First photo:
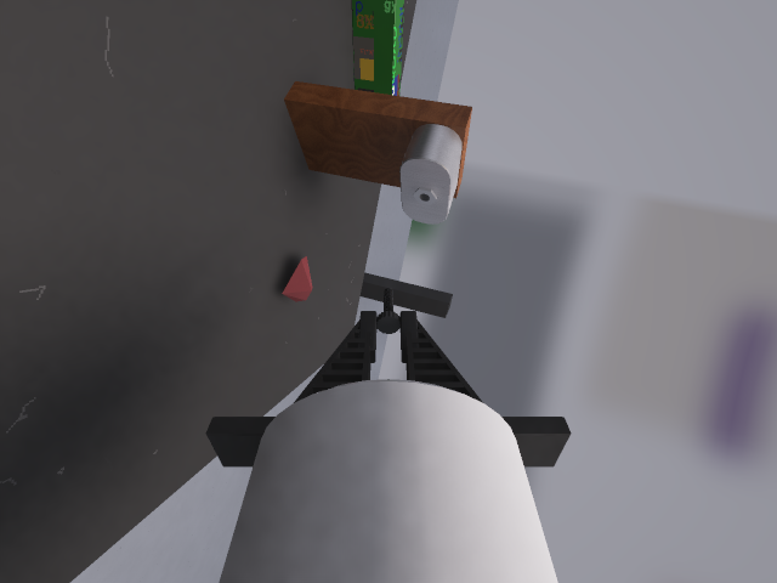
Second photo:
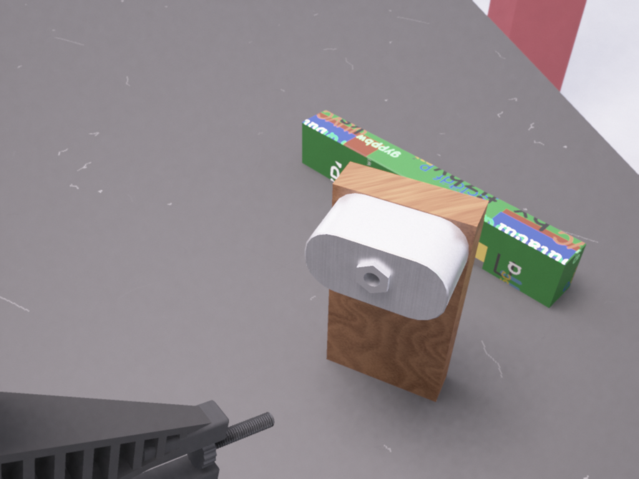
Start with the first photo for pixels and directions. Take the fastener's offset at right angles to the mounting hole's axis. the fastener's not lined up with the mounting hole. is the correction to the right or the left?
to the right
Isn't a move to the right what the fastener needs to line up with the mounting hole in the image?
Yes
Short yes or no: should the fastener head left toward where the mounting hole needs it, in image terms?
No
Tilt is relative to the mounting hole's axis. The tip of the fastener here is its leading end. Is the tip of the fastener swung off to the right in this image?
No.
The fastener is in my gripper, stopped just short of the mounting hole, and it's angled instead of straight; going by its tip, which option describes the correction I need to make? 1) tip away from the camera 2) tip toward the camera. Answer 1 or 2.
2
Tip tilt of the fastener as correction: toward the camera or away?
As correction, the tip should be tilted 31° toward the camera.
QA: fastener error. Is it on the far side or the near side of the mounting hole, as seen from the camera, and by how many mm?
Near side, 4 mm
